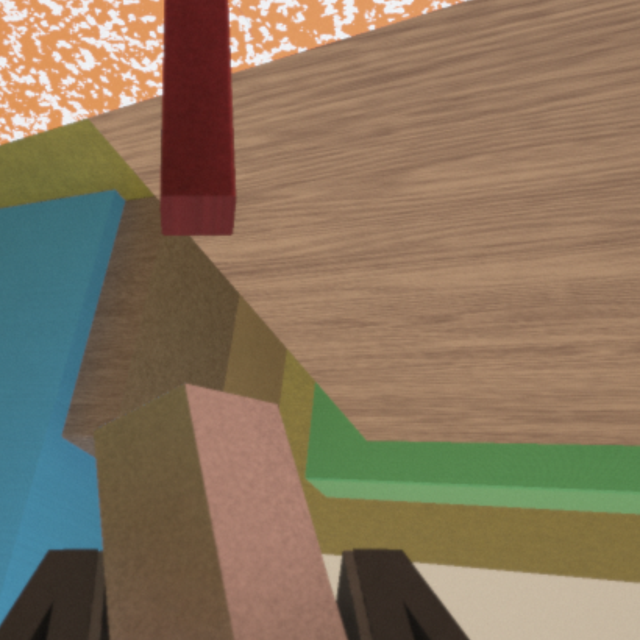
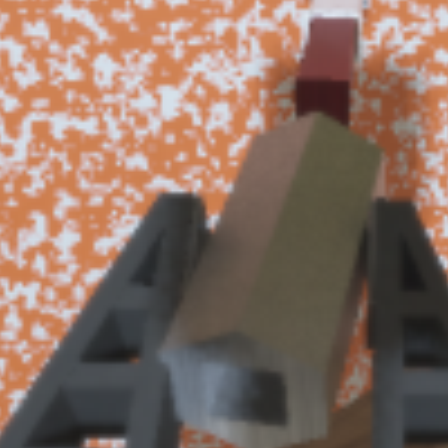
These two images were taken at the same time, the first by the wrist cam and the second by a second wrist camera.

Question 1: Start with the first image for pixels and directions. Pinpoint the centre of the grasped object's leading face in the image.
[187, 446]
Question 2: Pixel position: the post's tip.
[197, 216]
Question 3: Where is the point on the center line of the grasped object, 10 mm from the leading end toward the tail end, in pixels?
[203, 532]
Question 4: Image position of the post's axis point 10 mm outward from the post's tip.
[198, 285]
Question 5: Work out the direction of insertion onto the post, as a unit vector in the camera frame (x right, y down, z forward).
[0.00, -0.85, 0.52]
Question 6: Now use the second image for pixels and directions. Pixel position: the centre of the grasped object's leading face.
[320, 171]
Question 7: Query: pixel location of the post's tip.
[322, 105]
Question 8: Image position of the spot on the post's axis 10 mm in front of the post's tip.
[318, 123]
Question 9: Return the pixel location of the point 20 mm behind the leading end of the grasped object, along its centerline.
[289, 263]
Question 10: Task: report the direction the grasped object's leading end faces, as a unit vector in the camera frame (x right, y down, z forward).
[0.14, -0.64, 0.75]
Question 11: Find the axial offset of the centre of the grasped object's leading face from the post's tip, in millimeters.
29.9 mm
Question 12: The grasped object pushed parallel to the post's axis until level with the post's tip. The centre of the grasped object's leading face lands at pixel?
[329, 111]
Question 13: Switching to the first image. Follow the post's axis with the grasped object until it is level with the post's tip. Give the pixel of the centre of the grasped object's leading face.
[187, 212]
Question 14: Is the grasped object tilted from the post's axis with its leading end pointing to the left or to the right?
left
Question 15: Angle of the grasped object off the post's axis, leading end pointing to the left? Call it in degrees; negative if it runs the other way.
9
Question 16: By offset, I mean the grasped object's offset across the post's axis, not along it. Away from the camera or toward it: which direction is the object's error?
Toward the camera.
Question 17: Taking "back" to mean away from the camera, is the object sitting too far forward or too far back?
too far forward
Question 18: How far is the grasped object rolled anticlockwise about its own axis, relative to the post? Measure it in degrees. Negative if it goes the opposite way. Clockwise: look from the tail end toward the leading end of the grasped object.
0
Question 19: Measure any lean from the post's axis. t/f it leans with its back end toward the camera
true
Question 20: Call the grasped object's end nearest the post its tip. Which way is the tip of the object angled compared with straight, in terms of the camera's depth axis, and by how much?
Away from the camera, 18°
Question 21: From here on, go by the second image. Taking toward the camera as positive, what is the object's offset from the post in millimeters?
-0.8 mm
